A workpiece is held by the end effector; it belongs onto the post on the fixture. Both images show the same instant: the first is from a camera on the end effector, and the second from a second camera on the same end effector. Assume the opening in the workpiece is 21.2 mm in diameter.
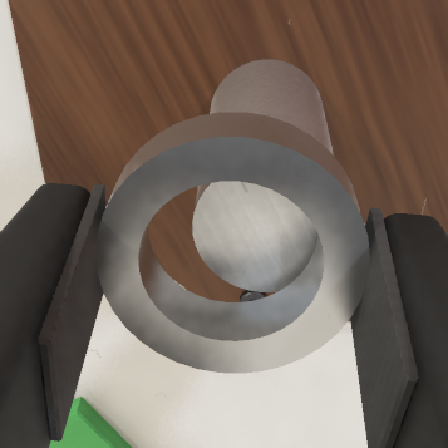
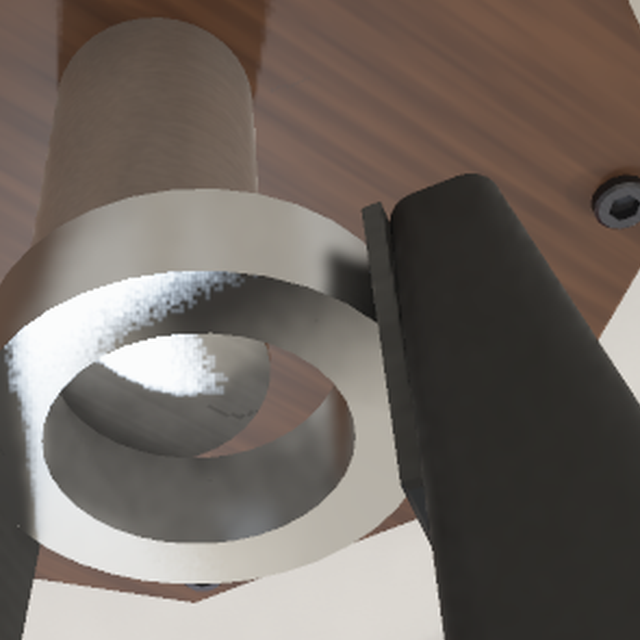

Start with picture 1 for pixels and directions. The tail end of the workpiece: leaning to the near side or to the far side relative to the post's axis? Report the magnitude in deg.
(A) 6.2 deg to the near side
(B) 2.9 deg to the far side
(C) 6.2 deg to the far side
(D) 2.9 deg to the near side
D
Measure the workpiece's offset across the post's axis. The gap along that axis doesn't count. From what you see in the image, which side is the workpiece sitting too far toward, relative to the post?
The left
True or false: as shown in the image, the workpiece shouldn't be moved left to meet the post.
True
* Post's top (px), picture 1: [268, 229]
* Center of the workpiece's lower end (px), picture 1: [232, 231]
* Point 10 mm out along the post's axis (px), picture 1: [270, 274]
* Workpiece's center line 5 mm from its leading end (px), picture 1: [231, 251]
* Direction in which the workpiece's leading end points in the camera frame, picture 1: [0.10, -0.48, 0.87]
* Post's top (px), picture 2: [140, 374]
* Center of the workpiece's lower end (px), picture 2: [194, 361]
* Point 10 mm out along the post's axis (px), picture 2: [135, 472]
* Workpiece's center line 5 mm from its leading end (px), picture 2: [196, 411]
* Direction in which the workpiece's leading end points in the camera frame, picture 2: [0.03, -0.70, 0.71]
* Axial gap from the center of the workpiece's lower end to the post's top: 1 mm
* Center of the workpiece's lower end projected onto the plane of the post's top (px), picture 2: [194, 353]
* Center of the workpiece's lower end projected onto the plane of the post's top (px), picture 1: [232, 228]
